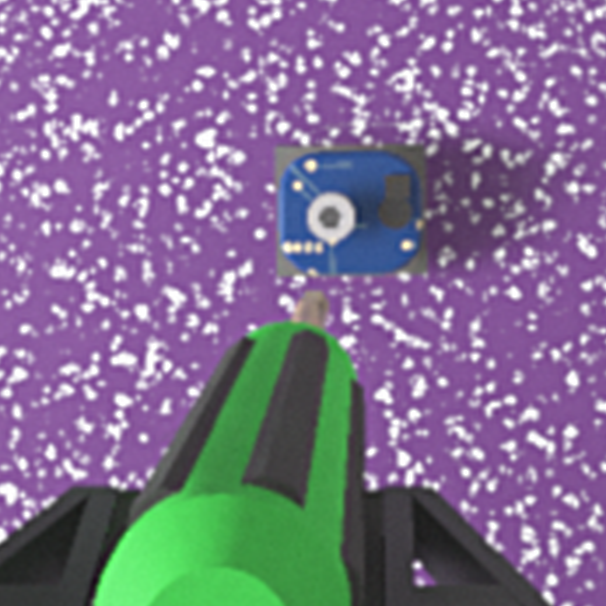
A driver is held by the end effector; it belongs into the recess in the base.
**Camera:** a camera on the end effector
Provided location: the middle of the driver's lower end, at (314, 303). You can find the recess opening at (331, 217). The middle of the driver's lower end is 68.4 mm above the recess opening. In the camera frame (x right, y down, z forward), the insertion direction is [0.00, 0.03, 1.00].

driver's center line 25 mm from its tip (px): (305, 334)
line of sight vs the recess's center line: 5.4°
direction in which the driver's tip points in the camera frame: [0.00, 0.03, 1.00]
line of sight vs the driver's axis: 9.6°
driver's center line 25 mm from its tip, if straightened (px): (305, 334)
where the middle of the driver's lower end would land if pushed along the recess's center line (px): (328, 251)
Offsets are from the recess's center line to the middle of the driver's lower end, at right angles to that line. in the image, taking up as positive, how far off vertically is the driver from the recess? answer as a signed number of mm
-7.3 mm
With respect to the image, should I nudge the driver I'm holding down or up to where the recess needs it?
up
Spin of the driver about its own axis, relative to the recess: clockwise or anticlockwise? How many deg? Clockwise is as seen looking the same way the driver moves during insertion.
Unclear from this view: probably between 10.0° clockwise and 26.0° anticlockwise. A closer look or another angle would help.
